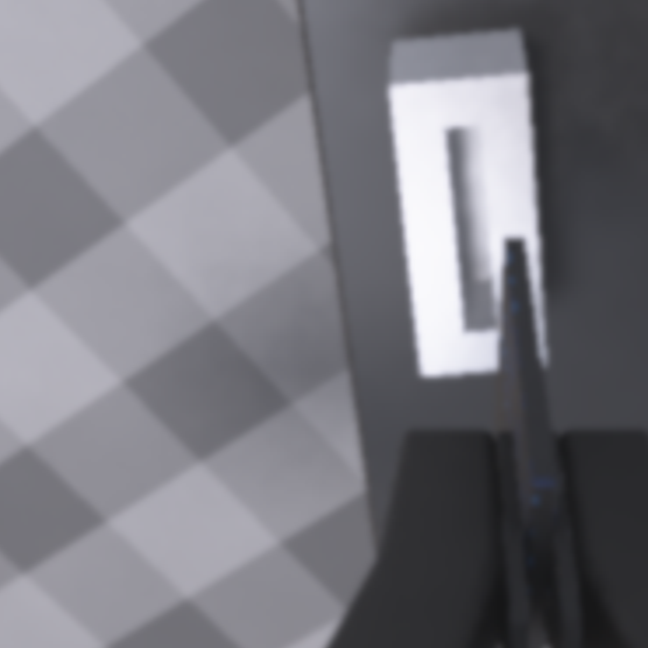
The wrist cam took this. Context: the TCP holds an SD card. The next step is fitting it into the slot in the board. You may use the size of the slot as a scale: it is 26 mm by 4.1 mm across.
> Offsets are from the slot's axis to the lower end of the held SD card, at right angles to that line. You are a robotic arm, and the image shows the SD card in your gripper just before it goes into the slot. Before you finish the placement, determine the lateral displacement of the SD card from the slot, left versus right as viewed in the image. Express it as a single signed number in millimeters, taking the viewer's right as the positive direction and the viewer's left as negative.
+3 mm
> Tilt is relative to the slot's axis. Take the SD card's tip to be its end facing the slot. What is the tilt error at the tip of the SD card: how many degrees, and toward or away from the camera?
10° toward the camera
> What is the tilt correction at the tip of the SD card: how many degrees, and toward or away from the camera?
10° away from the camera
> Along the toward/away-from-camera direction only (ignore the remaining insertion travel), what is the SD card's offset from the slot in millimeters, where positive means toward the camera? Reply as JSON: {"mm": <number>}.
{"mm": 2}
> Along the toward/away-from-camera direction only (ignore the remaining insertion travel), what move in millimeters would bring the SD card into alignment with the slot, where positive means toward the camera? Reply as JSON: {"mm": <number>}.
{"mm": -2}
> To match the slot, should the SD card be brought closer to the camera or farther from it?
Farther
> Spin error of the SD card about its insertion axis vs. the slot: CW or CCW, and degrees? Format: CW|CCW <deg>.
CW 6
